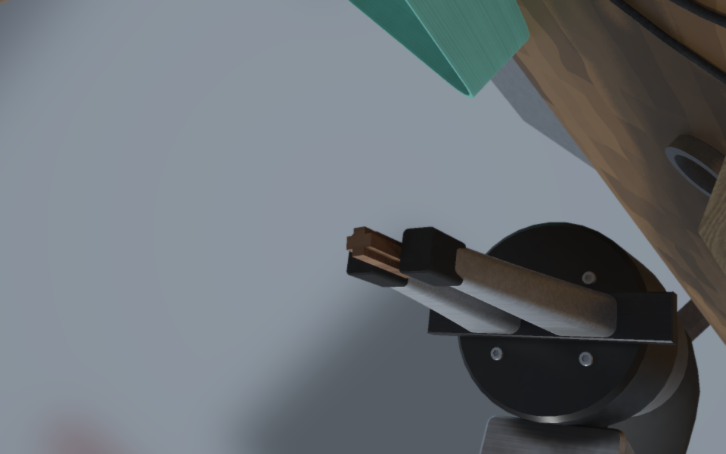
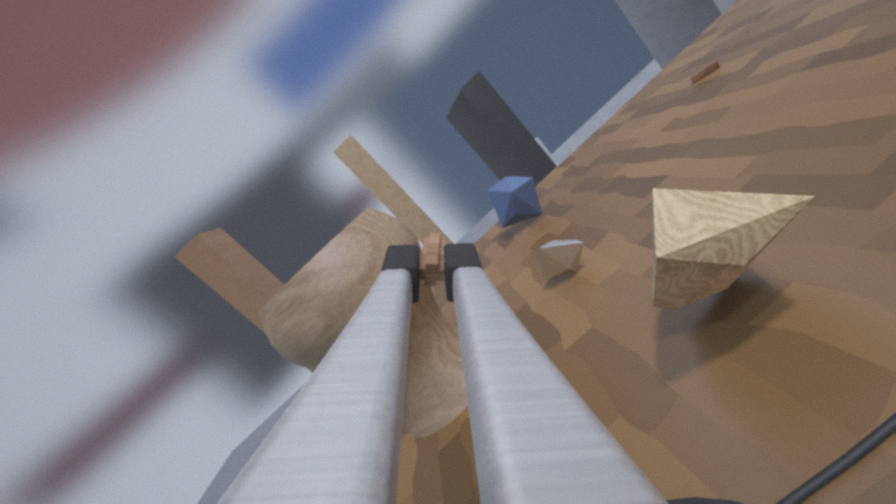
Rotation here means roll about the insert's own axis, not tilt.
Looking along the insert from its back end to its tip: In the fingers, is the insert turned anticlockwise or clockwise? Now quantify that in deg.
clockwise, 5°
